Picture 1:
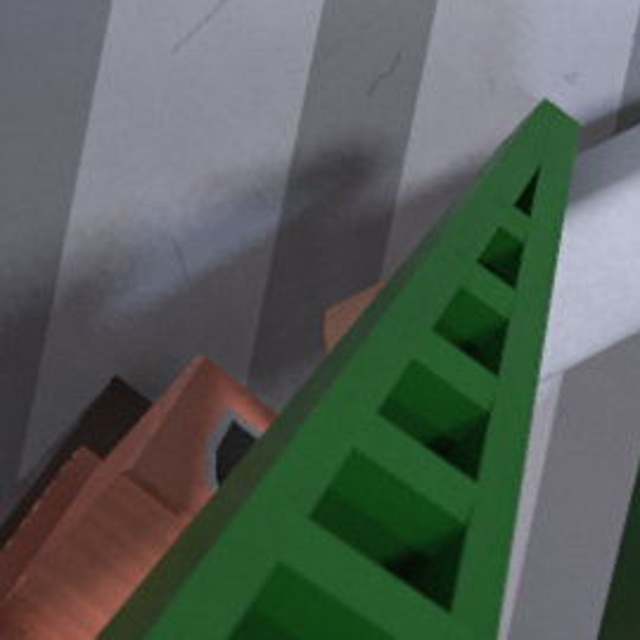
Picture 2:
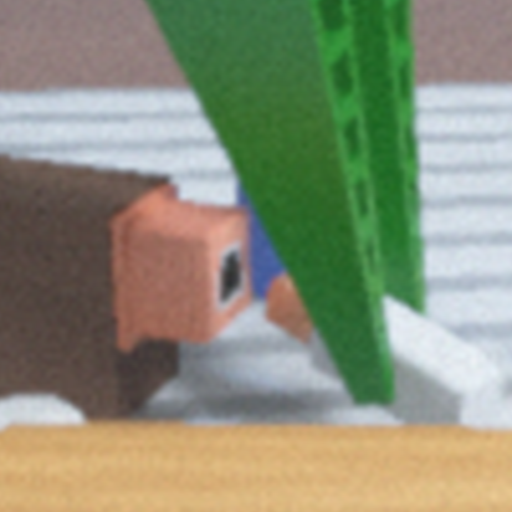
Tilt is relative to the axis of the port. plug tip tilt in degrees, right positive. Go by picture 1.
-22.9
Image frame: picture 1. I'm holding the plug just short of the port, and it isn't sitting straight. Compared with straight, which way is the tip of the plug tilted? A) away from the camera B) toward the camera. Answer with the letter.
B
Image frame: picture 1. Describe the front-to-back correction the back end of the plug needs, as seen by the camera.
Leaning toward the camera
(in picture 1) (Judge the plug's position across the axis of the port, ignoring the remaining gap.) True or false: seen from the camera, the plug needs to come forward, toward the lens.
True
